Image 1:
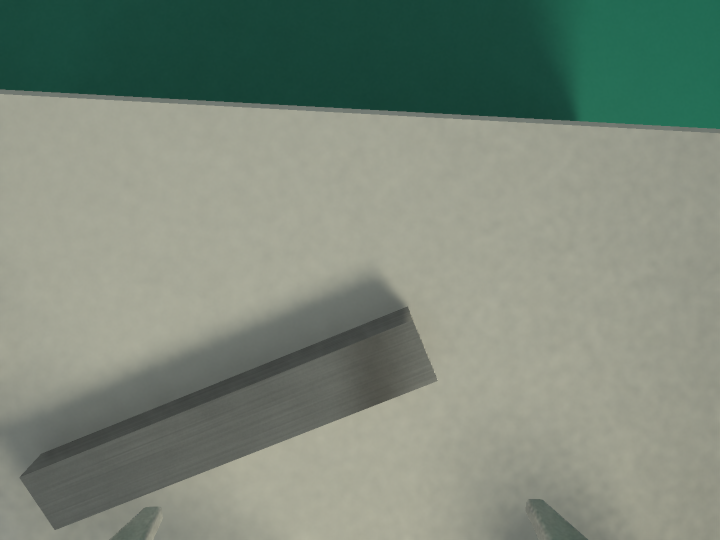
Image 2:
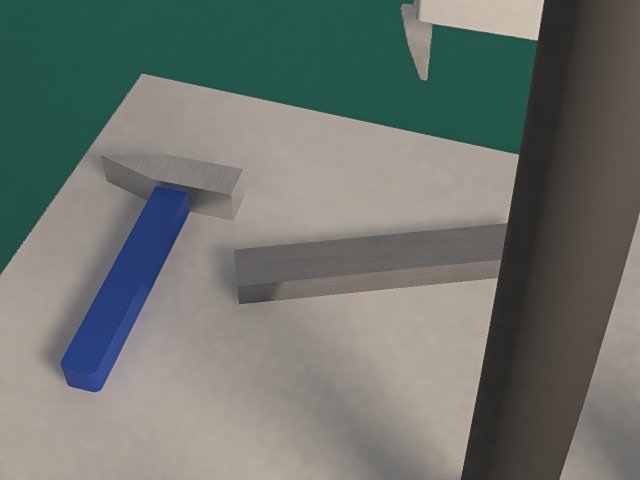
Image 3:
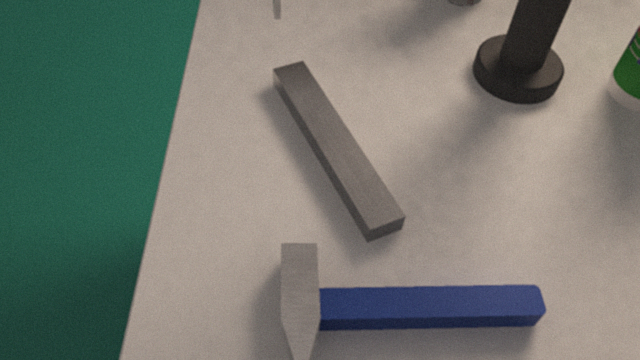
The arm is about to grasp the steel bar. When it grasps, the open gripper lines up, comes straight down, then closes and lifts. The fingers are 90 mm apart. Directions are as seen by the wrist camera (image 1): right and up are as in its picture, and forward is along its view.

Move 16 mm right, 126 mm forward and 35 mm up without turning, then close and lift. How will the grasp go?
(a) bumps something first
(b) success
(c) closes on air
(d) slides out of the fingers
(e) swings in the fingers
d
